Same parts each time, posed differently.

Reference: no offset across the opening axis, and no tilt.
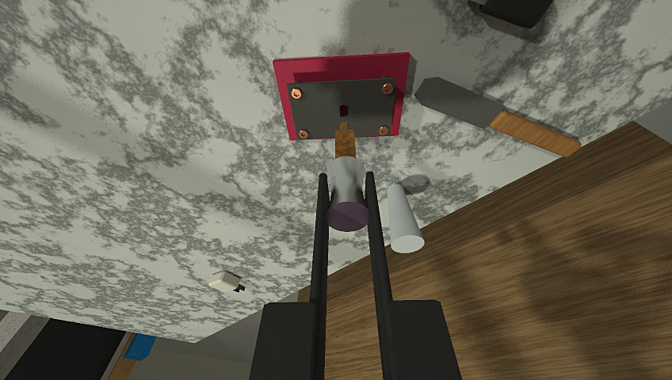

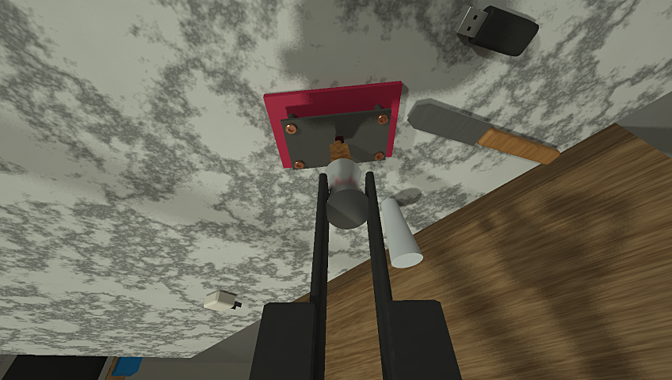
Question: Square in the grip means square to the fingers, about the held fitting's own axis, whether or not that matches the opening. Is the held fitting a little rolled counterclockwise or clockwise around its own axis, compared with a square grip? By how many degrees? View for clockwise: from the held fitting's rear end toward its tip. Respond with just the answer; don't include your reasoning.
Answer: Counterclockwise, 1.3°
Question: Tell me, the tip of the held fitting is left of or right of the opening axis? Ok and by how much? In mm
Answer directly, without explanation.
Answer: Left, 1.8 mm
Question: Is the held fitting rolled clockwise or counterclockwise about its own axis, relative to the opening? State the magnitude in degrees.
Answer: 0.0°
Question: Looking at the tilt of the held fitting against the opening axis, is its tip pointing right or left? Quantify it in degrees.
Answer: Right, 0.1°
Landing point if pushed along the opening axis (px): (336, 140)
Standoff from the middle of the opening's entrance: 7.1 mm

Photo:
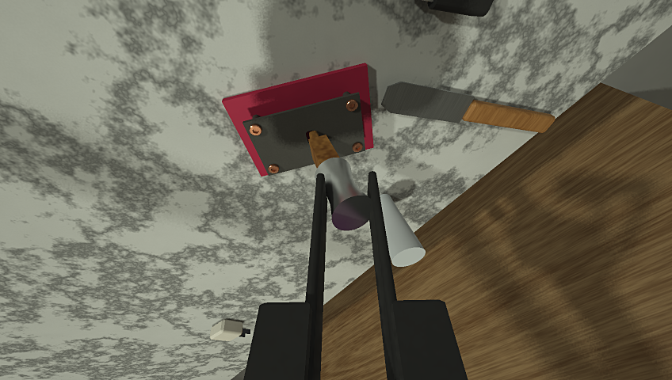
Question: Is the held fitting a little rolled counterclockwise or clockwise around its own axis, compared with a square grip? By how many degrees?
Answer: Counterclockwise, 3.9°
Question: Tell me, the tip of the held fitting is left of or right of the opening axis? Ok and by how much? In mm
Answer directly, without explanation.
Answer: Right, 1.5 mm
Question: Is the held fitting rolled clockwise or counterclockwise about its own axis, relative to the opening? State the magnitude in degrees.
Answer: Clockwise, 3.5°
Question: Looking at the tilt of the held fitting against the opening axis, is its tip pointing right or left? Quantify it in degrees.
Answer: Left, 7.3°
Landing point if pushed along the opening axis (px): (313, 136)
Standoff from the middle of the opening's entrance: 0.8 mm

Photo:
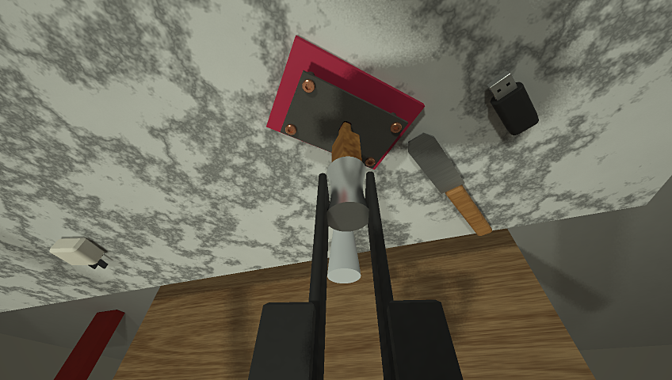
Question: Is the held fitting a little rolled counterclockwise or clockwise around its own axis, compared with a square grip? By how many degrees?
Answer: Clockwise, 29.2°
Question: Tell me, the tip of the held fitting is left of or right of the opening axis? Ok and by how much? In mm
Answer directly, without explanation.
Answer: Left, 0.2 mm
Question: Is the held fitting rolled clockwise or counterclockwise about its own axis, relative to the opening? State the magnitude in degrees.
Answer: 0.0°
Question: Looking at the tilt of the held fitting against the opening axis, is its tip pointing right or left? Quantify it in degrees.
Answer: Right, 0.1°
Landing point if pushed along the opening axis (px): (344, 127)
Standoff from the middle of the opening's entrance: 1.0 mm

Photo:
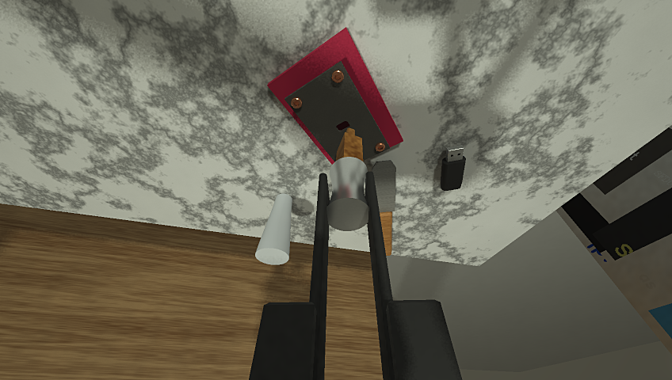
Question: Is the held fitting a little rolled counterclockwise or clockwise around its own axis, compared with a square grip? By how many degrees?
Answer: Clockwise, 22.4°
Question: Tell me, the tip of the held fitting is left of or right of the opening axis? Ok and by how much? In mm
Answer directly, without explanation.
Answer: Right, 3.9 mm
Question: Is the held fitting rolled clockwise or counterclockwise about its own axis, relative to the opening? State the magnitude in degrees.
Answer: Counterclockwise, 38.8°
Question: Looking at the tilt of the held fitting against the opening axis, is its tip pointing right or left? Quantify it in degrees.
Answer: Right, 2.3°
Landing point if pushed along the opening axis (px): (348, 123)
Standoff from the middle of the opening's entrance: 13.1 mm
